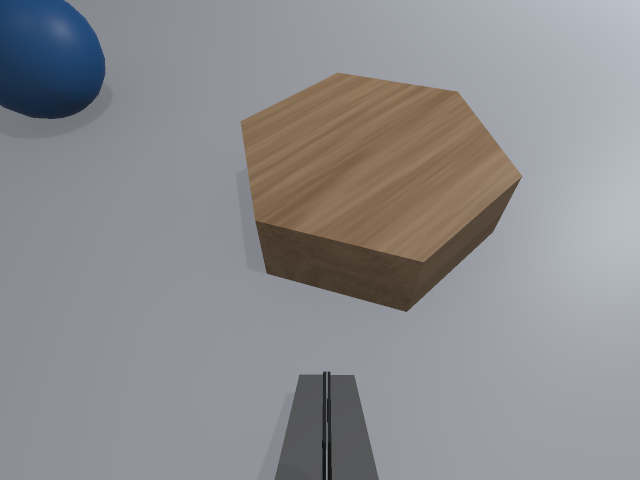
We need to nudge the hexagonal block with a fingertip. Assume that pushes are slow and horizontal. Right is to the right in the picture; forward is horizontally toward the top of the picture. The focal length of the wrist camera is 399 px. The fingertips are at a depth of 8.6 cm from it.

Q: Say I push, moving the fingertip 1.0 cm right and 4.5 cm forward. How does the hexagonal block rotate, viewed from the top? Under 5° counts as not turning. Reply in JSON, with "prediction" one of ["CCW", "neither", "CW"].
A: {"prediction": "neither"}

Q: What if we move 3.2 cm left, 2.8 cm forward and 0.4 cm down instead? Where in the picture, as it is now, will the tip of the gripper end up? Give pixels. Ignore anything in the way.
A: [204, 289]

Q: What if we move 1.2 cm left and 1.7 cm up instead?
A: [261, 362]
